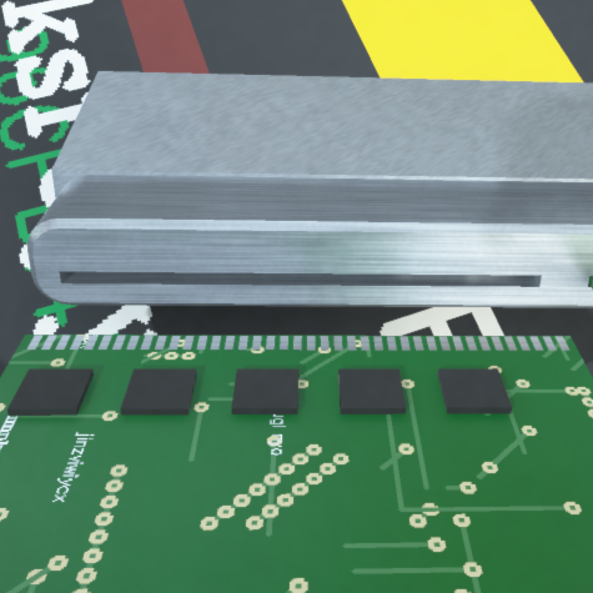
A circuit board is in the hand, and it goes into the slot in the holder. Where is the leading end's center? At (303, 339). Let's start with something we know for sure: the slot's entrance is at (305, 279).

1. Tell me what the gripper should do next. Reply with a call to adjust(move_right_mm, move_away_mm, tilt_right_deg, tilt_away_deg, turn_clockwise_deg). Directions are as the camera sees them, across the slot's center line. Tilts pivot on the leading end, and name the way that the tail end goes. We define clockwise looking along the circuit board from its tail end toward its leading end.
adjust(0.1, 0.1, 0, 0, 0)
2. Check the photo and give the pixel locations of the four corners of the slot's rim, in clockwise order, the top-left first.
(66, 271), (534, 275), (533, 286), (68, 283)
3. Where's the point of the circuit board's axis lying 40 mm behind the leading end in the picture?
(301, 555)
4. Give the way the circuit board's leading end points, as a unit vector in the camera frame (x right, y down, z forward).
[-0.05, -0.43, 0.90]
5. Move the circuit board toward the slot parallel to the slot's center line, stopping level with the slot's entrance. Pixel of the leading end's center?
(304, 278)
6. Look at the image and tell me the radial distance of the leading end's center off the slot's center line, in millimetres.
0.1 mm
